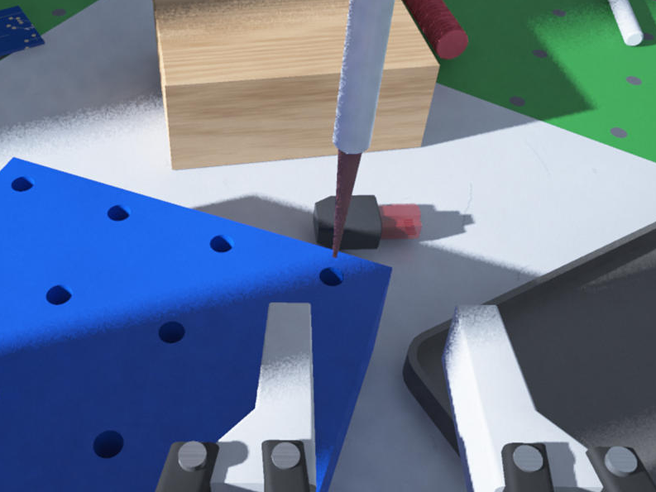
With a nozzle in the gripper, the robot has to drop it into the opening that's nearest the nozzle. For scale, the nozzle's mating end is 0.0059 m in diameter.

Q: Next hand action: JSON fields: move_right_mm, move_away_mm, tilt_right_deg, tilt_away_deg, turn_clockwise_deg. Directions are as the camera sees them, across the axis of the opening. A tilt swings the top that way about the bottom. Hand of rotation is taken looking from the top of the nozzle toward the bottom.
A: {"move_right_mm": -0.1, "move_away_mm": 0.0, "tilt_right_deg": 0, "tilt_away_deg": 0, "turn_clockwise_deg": 0}
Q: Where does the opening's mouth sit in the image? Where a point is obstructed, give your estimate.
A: (331, 276)
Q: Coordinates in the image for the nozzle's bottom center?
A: (334, 256)
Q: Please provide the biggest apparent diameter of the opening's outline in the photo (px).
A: 25 px
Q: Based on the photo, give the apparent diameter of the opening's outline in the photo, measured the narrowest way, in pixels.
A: 19 px
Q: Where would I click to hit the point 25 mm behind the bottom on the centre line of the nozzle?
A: (344, 189)
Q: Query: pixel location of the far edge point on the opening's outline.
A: (332, 267)
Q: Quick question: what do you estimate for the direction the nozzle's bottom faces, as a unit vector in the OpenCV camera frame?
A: [-0.04, 0.70, 0.71]
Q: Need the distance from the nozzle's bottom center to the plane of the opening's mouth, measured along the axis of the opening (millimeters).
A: 8.5 mm
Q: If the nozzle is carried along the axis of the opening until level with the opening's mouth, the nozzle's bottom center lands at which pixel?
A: (331, 276)
